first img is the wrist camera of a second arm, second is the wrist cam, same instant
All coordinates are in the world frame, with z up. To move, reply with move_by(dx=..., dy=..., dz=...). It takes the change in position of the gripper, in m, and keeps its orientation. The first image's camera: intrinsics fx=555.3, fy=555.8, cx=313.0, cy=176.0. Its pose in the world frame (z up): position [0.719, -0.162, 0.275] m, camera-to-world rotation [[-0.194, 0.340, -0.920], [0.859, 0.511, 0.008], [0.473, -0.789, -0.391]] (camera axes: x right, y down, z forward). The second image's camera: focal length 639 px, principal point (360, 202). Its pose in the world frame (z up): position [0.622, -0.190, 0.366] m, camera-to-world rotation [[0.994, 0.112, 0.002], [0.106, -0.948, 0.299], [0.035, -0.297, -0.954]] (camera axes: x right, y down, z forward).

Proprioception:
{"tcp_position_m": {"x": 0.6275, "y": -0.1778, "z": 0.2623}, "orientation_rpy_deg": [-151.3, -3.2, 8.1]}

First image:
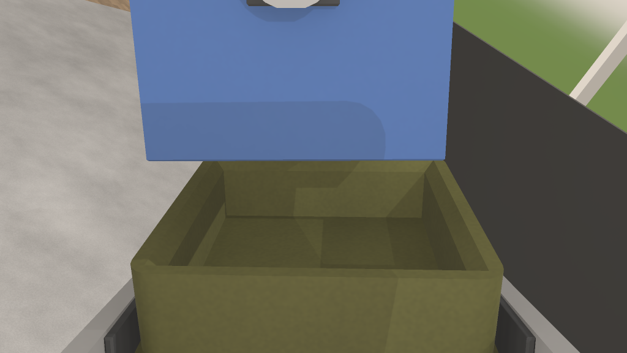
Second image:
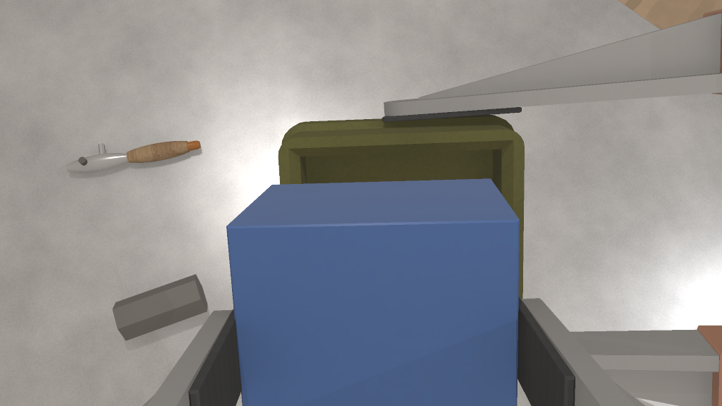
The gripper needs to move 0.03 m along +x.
move_by(dx=0.0300, dy=0.0000, dz=0.0000)
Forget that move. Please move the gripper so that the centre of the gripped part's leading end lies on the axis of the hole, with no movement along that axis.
move_by(dx=0.0040, dy=0.0031, dz=0.0018)
